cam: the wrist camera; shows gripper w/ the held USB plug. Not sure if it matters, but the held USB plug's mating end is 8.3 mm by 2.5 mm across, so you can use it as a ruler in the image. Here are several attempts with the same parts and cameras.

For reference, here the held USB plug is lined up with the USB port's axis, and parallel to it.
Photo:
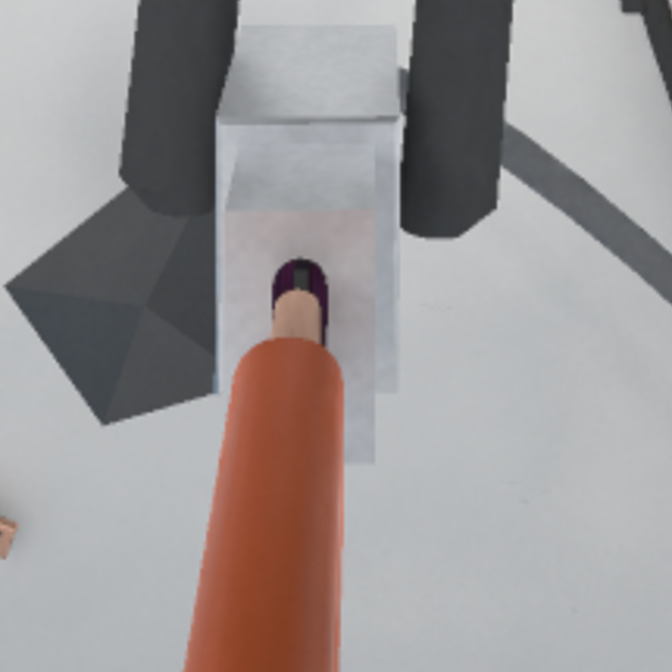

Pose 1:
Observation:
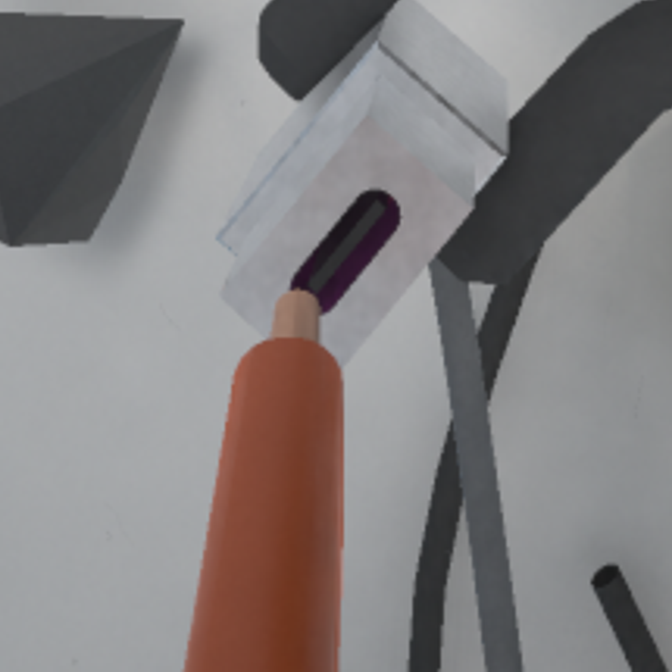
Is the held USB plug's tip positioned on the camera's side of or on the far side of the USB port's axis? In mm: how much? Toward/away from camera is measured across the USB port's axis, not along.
2.3 mm to the far side
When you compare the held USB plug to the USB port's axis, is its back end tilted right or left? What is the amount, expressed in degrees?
7 degrees right
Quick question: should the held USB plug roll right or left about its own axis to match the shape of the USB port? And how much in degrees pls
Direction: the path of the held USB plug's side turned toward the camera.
39 degrees right
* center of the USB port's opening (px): (345, 252)
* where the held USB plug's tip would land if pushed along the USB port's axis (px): (321, 285)

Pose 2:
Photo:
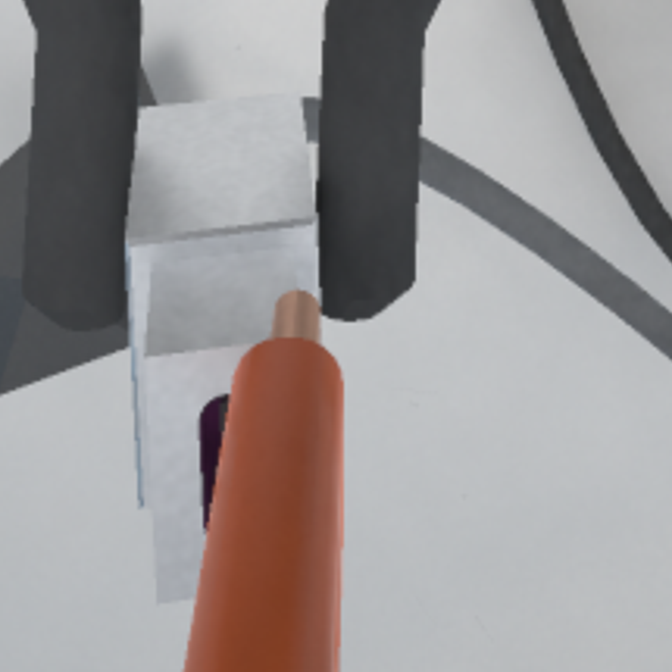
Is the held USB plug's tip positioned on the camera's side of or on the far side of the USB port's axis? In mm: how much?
5.9 mm to the camera's side
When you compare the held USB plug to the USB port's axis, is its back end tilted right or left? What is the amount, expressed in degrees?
7 degrees left
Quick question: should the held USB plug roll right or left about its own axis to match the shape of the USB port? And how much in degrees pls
2 degrees left
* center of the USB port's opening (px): (229, 470)
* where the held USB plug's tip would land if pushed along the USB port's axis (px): (296, 357)

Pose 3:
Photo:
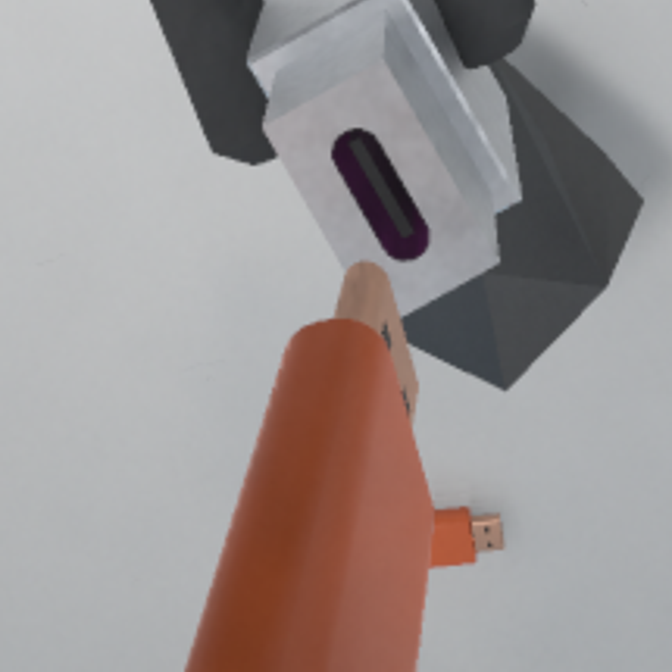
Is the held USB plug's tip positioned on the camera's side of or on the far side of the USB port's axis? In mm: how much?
2.9 mm to the far side
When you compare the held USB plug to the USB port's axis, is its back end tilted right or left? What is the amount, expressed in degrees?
7 degrees left
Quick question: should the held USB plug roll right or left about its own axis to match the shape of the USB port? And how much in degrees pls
15 degrees left
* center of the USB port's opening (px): (381, 195)
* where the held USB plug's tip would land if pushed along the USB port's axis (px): (385, 242)

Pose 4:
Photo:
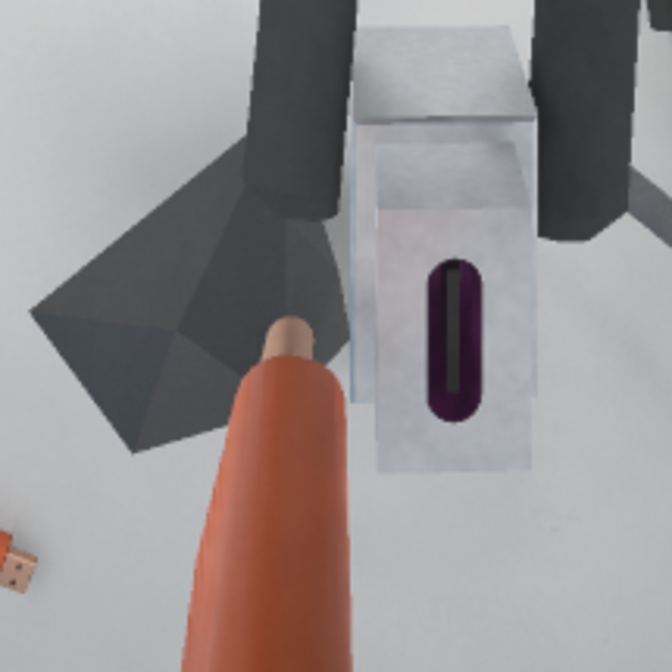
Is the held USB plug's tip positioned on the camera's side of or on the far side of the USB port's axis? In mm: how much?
2.3 mm to the far side
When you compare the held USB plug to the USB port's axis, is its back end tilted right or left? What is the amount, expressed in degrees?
2 degrees right
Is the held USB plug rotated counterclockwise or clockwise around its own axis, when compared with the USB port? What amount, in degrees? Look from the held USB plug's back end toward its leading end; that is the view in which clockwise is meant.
14 degrees clockwise
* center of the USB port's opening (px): (454, 340)
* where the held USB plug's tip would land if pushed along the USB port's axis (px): (277, 388)

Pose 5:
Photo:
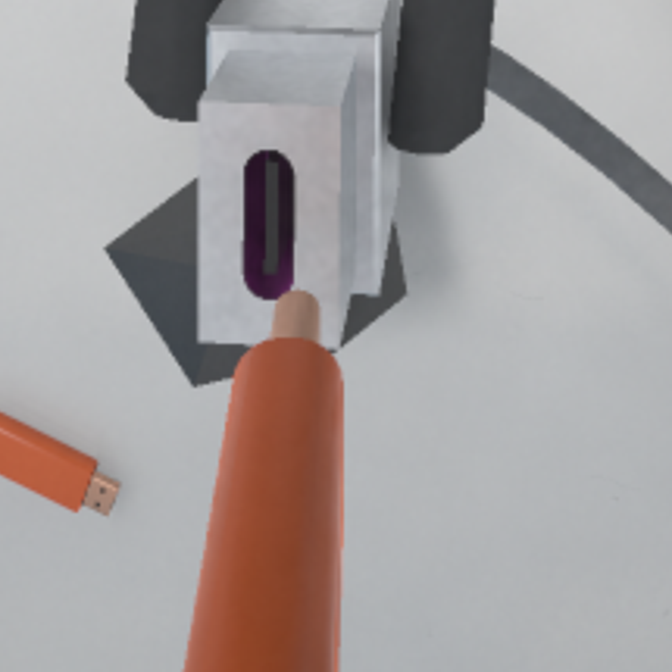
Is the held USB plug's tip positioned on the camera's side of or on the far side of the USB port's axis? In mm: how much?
3.1 mm to the far side
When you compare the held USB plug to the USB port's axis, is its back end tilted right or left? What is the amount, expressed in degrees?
6 degrees right
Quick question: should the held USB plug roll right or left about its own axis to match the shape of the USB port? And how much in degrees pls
0 degrees
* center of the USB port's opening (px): (268, 224)
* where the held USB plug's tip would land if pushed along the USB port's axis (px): (314, 297)

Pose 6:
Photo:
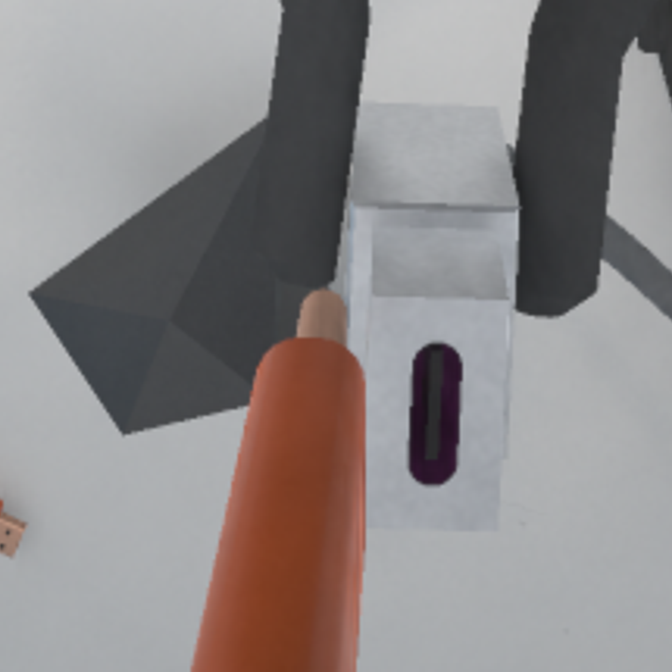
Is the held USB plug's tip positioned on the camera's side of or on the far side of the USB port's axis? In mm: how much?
8.9 mm to the camera's side
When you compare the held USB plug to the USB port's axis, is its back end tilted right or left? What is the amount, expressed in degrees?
3 degrees left
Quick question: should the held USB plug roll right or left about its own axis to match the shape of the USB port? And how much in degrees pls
2 degrees right
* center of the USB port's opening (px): (435, 414)
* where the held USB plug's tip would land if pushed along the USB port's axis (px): (329, 270)

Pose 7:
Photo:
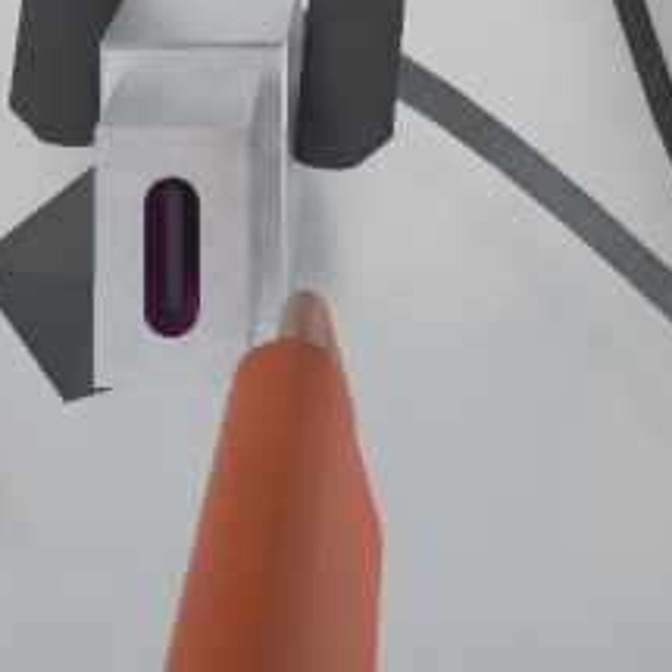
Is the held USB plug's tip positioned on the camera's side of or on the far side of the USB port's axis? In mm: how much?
3.5 mm to the far side
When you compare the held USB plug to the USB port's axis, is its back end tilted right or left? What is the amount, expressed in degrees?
2 degrees left
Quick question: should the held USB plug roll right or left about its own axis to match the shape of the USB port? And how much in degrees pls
15 degrees right
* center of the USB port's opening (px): (171, 257)
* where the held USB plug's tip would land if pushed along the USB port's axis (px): (320, 345)
